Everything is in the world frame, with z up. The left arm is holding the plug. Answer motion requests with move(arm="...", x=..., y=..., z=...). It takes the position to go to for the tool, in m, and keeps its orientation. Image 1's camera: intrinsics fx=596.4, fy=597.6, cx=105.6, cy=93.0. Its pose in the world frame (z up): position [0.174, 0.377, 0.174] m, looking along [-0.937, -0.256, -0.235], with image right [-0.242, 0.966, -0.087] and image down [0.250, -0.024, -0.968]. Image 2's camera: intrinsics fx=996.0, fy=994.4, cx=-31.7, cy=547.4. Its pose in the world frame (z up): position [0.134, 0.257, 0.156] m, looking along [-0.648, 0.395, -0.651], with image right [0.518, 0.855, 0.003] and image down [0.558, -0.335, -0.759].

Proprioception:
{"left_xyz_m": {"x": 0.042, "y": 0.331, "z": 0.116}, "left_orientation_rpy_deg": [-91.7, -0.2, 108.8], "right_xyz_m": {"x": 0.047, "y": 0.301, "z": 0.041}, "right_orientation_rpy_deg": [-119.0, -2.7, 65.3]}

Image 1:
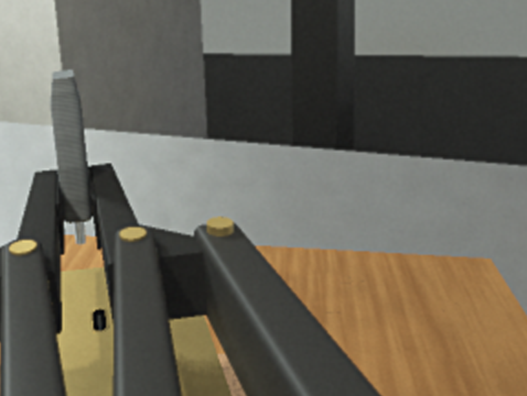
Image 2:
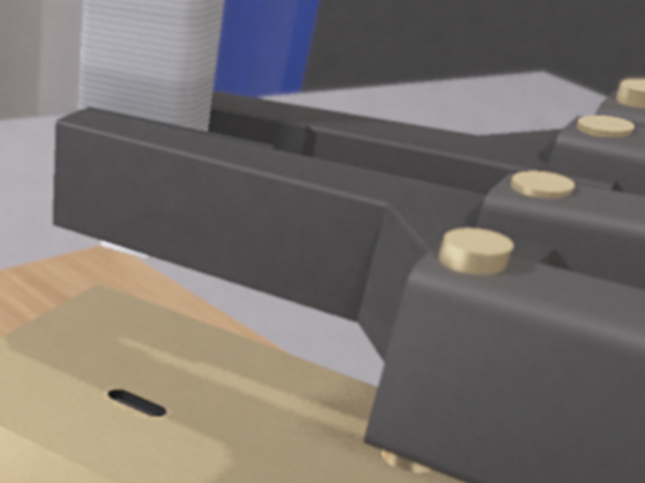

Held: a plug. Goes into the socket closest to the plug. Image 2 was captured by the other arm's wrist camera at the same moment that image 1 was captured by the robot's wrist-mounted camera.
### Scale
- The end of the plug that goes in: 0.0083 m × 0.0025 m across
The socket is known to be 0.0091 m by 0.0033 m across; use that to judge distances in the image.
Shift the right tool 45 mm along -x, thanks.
move(arm="right", x=0.002, y=0.301, z=0.041)
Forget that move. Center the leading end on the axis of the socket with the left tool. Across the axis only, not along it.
move(arm="left", x=0.043, y=0.334, z=0.116)
